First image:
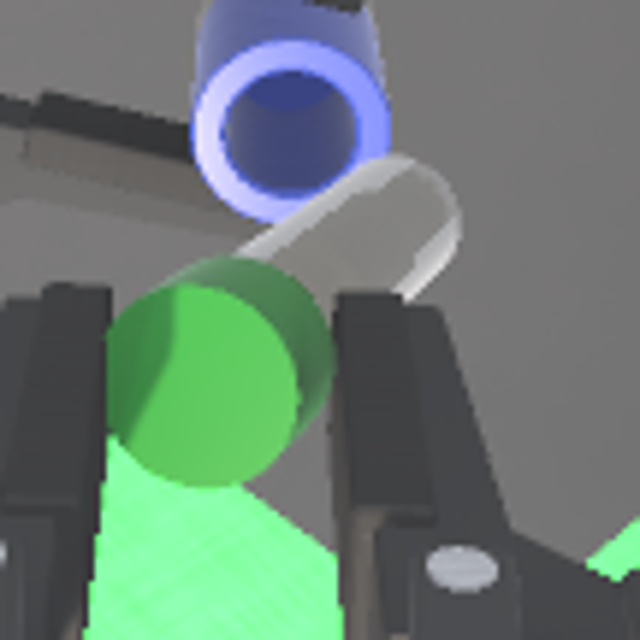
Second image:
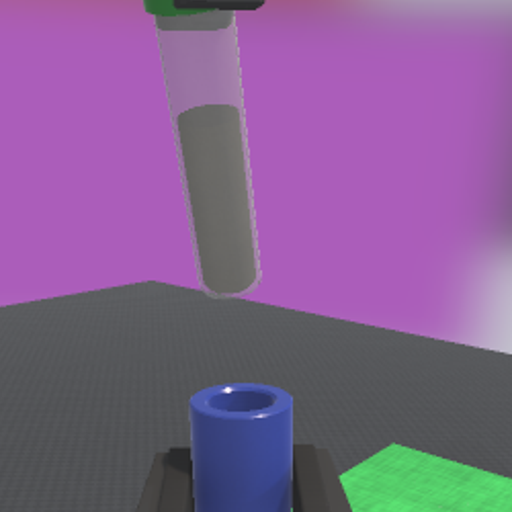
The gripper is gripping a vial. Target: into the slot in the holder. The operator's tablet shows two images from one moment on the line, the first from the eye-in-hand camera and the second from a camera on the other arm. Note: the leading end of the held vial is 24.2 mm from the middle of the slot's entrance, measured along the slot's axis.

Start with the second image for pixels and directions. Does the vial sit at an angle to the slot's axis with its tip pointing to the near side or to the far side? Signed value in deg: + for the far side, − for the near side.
19.8
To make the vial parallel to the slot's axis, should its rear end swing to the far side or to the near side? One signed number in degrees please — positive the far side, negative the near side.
19.8
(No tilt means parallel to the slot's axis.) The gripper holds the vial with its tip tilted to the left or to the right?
The tip is tilted to the right.
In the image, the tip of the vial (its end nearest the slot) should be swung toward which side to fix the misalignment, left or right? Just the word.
left
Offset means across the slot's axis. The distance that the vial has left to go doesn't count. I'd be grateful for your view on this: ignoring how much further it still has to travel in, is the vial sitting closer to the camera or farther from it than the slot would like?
farther
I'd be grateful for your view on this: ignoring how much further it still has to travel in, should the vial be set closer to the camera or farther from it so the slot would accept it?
closer
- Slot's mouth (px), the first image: [291, 134]
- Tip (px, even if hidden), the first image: [398, 218]
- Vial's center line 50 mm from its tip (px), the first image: [261, 332]
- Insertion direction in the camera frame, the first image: [0.01, -0.43, 0.90]
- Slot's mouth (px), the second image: [241, 398]
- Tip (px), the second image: [230, 284]
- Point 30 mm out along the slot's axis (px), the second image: [238, 267]
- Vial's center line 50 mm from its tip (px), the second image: [198, 45]
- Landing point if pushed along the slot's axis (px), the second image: [233, 383]
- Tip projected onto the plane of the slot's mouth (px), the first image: [385, 141]
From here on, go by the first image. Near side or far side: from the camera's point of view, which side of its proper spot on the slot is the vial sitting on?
Far side
